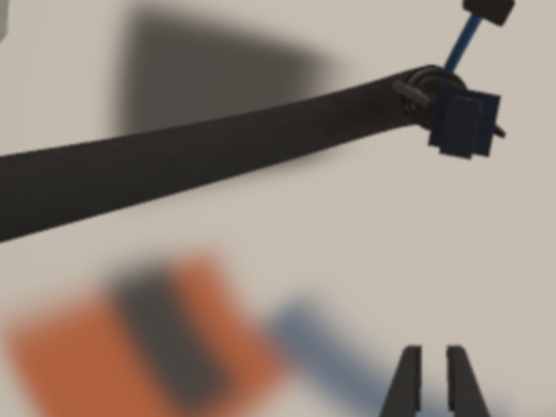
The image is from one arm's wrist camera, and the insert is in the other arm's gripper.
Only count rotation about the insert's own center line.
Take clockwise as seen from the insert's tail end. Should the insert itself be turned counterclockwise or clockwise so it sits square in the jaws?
Counterclockwise

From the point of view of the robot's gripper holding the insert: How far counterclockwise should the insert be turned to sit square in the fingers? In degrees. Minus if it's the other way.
12

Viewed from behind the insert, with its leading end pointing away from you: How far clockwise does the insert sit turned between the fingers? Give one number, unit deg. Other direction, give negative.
12

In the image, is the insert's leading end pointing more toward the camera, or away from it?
Toward
